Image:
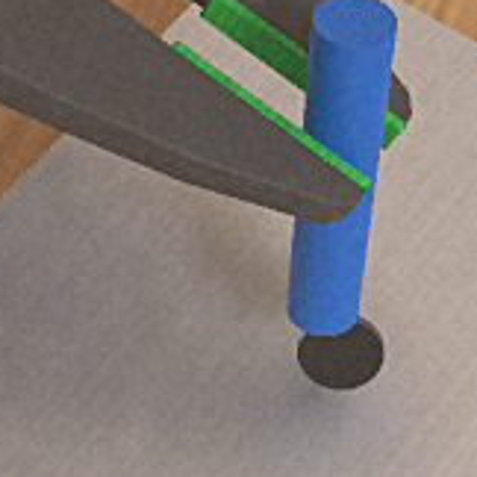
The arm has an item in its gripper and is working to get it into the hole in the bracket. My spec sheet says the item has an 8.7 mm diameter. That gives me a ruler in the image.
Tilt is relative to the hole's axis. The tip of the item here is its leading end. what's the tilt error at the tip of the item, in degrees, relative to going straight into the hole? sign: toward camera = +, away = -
+13°

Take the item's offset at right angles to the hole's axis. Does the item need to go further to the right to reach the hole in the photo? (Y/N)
Y

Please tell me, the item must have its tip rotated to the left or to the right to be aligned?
To the right.

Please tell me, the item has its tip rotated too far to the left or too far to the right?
Too far to the left.
